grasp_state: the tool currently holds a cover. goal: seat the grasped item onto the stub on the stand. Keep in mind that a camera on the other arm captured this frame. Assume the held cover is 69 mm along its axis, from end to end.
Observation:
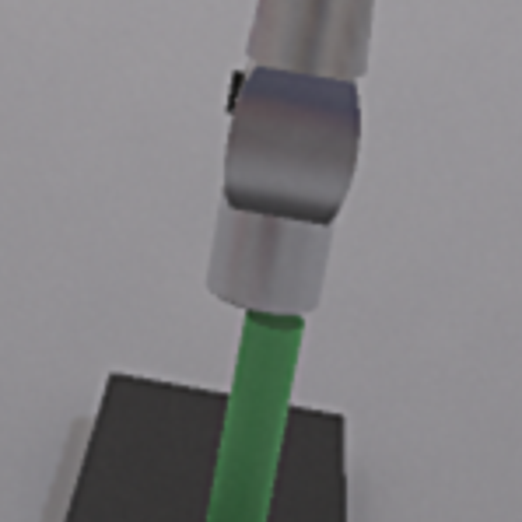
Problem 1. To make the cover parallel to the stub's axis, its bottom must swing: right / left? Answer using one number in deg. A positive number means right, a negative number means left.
0.0

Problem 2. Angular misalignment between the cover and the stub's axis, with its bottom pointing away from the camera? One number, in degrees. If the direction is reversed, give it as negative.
-3.4

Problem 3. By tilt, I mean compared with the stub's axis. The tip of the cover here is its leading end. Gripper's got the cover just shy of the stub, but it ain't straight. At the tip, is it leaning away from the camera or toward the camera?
Toward
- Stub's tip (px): (275, 317)
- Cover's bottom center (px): (262, 294)
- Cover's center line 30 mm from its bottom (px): (303, 74)
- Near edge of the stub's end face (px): (273, 329)
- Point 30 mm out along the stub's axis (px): (316, 103)
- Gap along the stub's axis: 3.1 mm
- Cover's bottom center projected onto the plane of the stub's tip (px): (258, 315)
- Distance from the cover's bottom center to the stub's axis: 2.3 mm
